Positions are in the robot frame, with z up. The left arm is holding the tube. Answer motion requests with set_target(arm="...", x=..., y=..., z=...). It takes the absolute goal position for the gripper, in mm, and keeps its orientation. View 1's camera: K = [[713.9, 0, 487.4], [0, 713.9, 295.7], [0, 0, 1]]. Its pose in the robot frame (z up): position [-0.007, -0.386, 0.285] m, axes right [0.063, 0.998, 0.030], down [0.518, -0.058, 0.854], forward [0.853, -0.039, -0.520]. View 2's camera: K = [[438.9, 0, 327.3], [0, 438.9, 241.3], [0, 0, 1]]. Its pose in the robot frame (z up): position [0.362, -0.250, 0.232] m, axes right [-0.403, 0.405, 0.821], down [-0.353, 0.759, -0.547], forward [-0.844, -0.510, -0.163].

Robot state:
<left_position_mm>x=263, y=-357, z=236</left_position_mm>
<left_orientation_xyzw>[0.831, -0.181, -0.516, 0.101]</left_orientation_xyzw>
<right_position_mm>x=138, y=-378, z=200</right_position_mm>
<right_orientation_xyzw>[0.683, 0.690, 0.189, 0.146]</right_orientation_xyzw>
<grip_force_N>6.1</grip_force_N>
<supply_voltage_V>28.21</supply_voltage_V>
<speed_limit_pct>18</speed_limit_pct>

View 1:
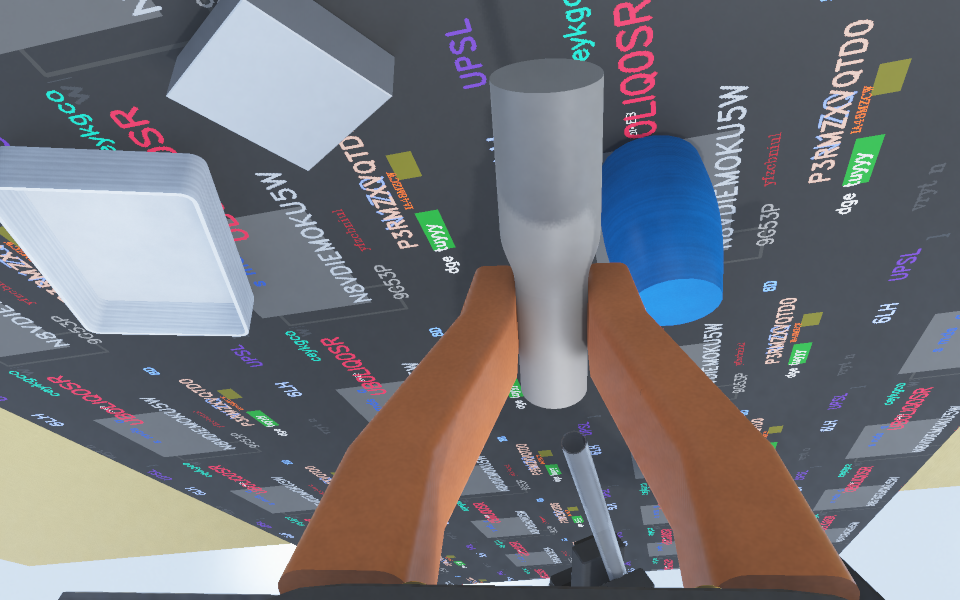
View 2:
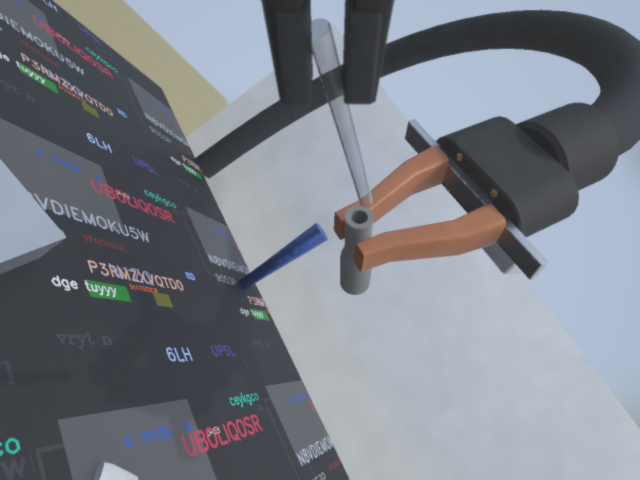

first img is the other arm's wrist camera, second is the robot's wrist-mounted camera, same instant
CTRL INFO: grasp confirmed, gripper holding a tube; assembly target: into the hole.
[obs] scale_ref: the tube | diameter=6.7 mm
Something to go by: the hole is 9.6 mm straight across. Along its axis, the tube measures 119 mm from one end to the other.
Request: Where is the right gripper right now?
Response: x=138, y=-378, z=200
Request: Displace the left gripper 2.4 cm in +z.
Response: set_target(arm="left", x=263, y=-357, z=260)
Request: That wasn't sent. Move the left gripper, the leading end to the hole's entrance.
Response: set_target(arm="left", x=246, y=-362, z=228)
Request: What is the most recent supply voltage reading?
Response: 28.21 V
